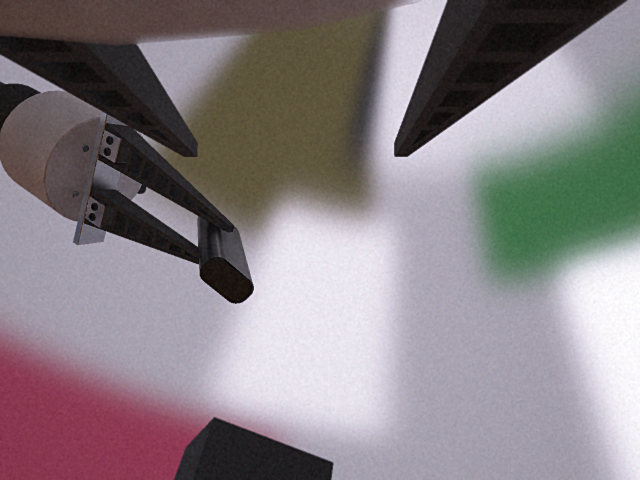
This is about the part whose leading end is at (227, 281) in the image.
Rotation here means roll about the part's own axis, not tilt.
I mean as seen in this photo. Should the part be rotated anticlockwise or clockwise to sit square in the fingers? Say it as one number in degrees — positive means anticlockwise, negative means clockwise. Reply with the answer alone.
28.3
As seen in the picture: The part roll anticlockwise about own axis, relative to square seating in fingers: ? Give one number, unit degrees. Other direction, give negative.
-28.3
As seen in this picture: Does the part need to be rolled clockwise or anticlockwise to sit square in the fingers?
anticlockwise
